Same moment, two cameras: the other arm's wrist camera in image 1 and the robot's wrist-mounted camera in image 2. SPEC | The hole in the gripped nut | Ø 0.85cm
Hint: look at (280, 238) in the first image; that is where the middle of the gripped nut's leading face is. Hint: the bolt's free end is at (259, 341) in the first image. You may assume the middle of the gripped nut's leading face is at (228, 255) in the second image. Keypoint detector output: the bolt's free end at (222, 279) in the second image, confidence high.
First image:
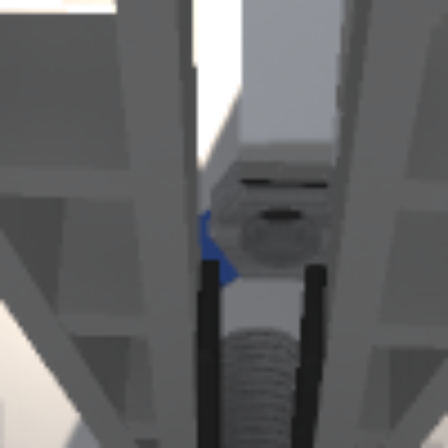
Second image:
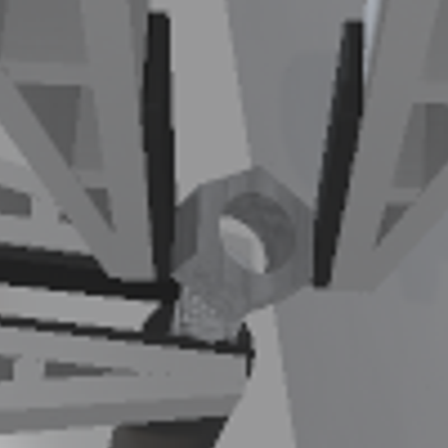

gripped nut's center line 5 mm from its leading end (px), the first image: (281, 204)
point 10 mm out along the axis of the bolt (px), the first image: (263, 252)
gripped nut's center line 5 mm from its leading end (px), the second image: (249, 238)
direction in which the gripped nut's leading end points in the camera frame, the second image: [-0.39, 0.32, 0.86]
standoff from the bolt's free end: 11.2 mm
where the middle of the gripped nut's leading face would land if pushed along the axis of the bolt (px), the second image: (214, 293)
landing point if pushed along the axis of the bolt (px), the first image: (276, 338)
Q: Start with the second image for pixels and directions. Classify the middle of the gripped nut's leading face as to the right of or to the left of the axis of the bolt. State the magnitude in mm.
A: left, 0.3 mm
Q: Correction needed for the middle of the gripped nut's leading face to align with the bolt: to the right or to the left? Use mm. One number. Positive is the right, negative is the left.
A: 0.3
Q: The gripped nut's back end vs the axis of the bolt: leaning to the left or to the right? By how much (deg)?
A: right, 16°
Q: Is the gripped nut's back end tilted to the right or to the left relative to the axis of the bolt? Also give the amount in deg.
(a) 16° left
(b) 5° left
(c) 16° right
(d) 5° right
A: c
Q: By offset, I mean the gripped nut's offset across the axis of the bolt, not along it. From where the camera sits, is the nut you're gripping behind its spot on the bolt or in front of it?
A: In front
